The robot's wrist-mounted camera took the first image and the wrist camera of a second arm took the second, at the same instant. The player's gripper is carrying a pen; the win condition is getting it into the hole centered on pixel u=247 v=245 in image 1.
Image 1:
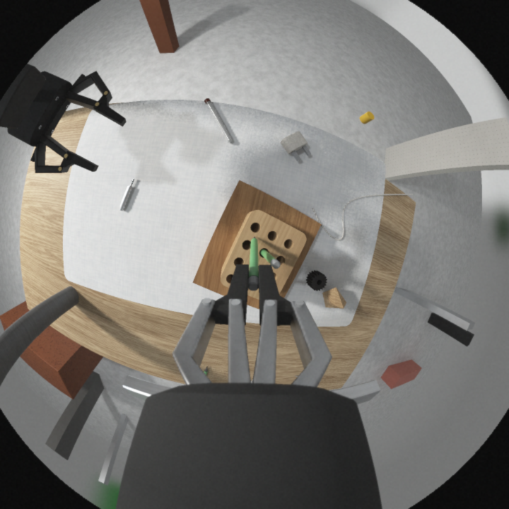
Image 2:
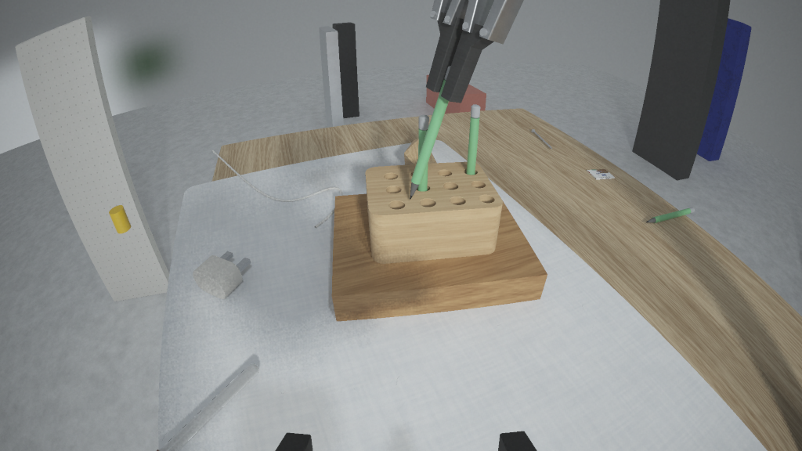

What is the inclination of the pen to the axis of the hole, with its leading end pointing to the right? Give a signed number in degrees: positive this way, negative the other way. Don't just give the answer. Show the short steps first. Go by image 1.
Leading end at (254, 236)
50 mm back along its center line: (254, 255)
If it were straight, that would be at (262, 242)
The difference has a component of 7.7 px to the left
At about 1.12 px/mm, that's 7.7 / 1.12 = 6.9 mm
Its rear end leans asin(6.9 / 50) = 8° that way, so its leading end points to the right
=> 8

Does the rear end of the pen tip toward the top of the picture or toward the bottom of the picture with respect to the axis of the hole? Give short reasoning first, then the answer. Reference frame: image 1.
Leading end at (254, 236)
50 mm back along its center line: (254, 255)
If it were straight, that would be at (262, 242)
The difference has a component of 13.4 px toward the bottom of the picture
At about 1.12 px/mm, that's 13.4 / 1.12 = 12.0 mm
Its rear end leans asin(12.0 / 50) = 14° that way, so its leading end points toward the top of the picture
=> down

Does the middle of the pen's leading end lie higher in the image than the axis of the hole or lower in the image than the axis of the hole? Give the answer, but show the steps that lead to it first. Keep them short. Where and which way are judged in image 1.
Leading end at (254, 236), hole at (247, 245)
Gap along the axis ≈ 2.1 mm
Pushed straight in, it lands at (254, 236)
Its miss has a component of 8.5 px toward the top of the picture
Scale that way ≈ 0.86 px/mm
Offset = 8.5 / 0.86 = 9.9 mm
=> higher

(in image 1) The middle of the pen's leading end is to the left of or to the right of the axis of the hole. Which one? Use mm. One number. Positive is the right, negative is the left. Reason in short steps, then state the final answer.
Leading end at (254, 236), hole at (247, 245)
Gap along the axis ≈ 2.1 mm
Pushed straight in, it lands at (254, 236)
Its miss has a component of 7.0 px to the right
Scale that way ≈ 0.86 px/mm
Offset = 7.0 / 0.86 = 8.1 mm
=> 8.1
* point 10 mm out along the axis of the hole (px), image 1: (248, 246)
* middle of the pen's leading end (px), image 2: (410, 199)
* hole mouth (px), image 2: (427, 202)
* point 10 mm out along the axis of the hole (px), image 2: (428, 190)
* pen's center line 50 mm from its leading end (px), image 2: (431, 136)
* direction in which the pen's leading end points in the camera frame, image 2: [-0.27, 0.80, 0.54]
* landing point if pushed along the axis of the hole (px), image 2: (410, 201)
